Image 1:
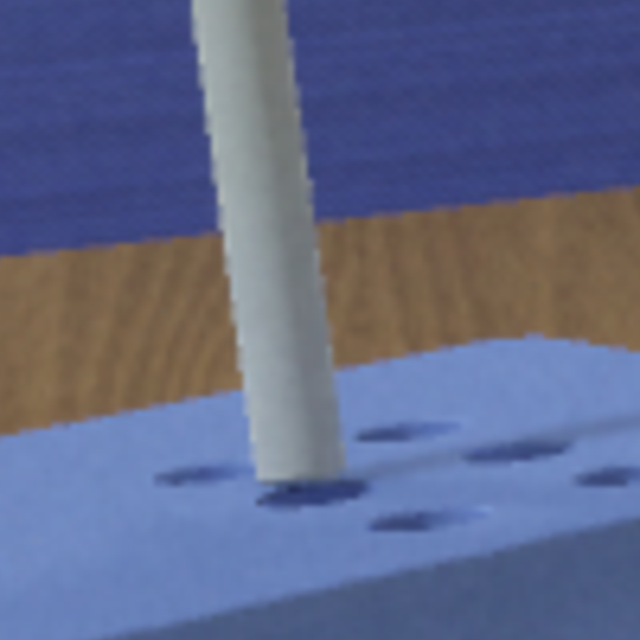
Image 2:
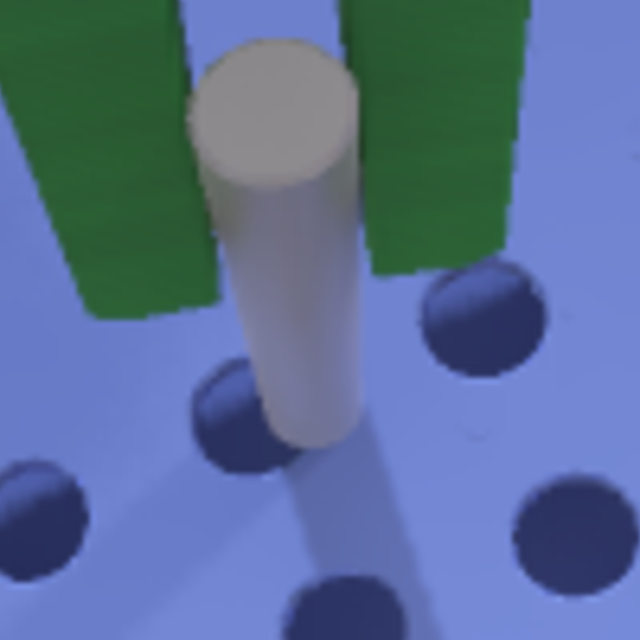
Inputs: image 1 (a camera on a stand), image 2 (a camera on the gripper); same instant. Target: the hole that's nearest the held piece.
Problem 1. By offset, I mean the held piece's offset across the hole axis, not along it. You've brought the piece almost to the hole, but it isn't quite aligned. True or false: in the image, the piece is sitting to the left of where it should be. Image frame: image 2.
False
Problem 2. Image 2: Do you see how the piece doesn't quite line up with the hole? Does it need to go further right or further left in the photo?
It needs to go further left.
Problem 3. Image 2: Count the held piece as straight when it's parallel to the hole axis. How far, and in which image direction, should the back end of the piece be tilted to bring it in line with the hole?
7° to the left
